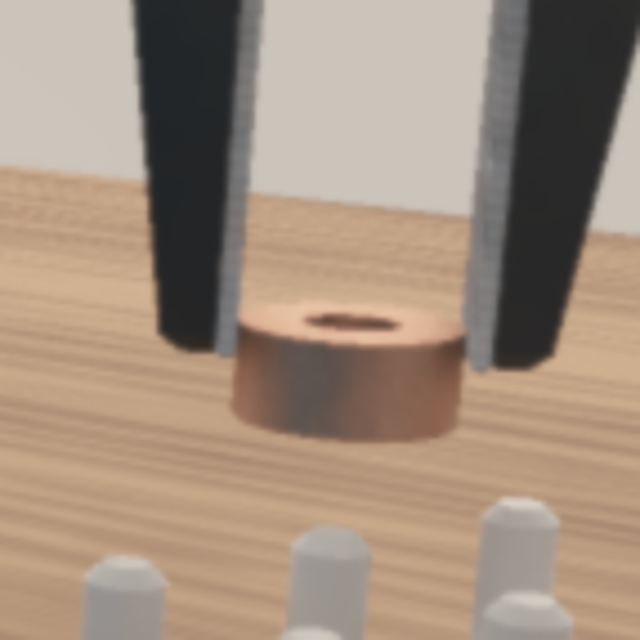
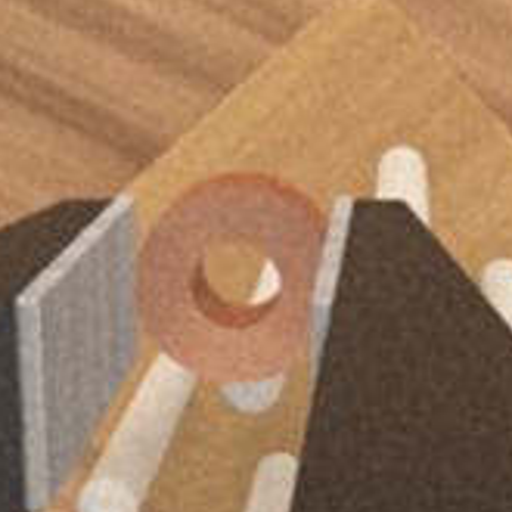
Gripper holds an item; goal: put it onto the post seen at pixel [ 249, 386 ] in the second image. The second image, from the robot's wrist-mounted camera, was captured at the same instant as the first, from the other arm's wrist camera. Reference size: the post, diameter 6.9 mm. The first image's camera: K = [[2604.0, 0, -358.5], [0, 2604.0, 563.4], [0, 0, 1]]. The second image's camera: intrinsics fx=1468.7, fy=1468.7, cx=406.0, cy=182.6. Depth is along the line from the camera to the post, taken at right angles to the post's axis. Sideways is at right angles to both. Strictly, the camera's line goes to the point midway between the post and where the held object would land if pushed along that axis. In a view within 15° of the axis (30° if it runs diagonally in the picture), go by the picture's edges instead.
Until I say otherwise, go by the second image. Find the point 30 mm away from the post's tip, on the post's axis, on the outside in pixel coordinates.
[216, 487]
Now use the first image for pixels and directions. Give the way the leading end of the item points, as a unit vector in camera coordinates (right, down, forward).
[-0.01, 0.96, 0.27]
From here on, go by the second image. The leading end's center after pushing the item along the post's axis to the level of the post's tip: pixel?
[251, 250]
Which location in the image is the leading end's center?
[244, 264]
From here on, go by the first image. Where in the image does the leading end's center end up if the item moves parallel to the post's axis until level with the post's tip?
[336, 489]
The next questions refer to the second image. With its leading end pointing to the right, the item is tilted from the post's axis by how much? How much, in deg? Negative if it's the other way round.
0
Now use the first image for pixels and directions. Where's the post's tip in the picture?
[333, 531]
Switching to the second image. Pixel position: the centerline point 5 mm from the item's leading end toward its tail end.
[239, 276]
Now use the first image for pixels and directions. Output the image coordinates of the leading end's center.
[343, 419]
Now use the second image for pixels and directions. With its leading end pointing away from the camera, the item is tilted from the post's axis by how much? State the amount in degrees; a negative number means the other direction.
0
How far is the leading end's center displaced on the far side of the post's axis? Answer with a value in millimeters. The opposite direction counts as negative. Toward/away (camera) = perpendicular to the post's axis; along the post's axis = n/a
-15
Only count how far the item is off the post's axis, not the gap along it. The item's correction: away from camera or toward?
Away from the camera.
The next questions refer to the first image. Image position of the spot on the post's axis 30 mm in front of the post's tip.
[363, 194]
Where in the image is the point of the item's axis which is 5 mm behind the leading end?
[347, 366]
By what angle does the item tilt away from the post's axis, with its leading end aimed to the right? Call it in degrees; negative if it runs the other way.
0
